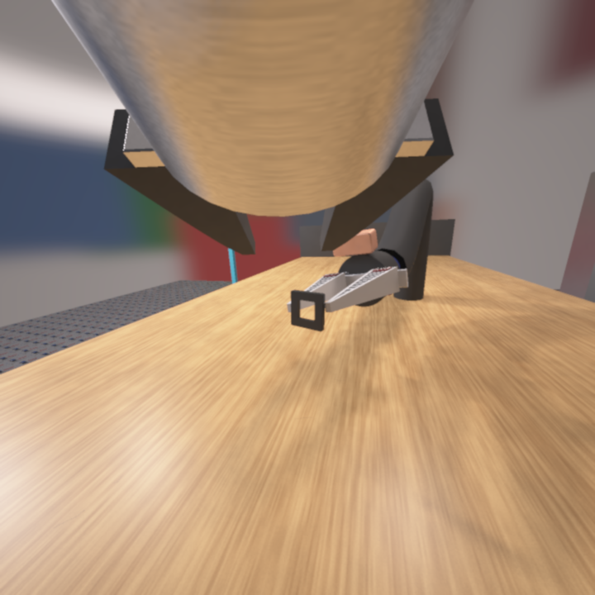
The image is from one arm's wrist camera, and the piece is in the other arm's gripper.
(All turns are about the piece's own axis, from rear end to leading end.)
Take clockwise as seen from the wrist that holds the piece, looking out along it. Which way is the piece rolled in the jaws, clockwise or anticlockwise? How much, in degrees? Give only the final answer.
anticlockwise, 9°
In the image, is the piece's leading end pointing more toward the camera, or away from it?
toward
